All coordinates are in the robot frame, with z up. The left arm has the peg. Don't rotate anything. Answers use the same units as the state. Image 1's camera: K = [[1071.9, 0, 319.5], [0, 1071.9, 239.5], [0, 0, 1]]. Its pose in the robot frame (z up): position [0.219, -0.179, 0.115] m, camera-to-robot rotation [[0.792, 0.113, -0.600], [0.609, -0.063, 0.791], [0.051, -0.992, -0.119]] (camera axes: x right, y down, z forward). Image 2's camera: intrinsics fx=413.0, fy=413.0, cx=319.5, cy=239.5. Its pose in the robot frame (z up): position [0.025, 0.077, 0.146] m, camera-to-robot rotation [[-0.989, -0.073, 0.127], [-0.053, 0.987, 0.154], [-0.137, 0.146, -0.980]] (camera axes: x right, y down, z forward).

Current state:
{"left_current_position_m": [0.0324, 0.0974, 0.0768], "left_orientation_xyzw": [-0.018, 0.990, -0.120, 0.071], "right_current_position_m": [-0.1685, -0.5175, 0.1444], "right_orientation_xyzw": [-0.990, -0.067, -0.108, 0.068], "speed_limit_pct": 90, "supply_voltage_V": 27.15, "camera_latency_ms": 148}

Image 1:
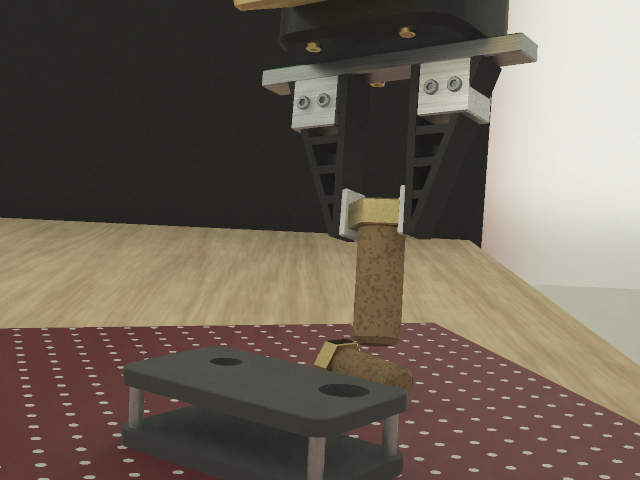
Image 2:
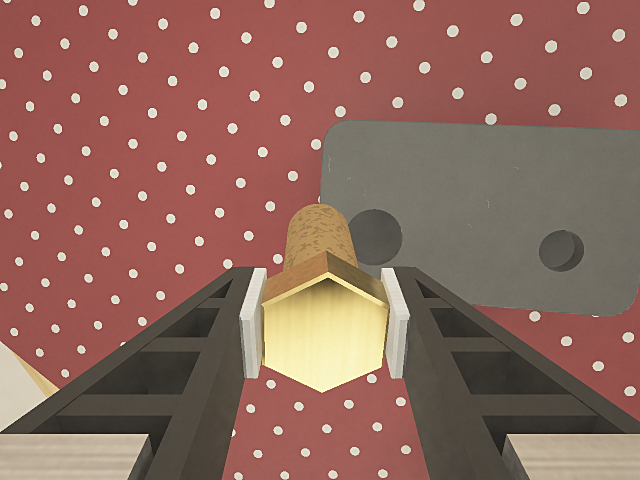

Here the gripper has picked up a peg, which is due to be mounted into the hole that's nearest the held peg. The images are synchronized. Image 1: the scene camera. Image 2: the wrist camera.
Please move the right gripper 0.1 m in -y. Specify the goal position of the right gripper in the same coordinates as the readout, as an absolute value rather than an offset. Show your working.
Now at [-0.1685, -0.5175, 0.1444]
Move by [0.0000, -0.1000, 0.0000]
x: -0.1685 + 0.0000 = -0.1685
y: -0.5175 - 0.1000 = -0.6175
z: 0.1444 + 0.0000 = 0.1444
Answer: [-0.1685, -0.6175, 0.1444]
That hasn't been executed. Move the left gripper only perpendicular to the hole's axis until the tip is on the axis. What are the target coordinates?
[0.0186, 0.1009, 0.0768]
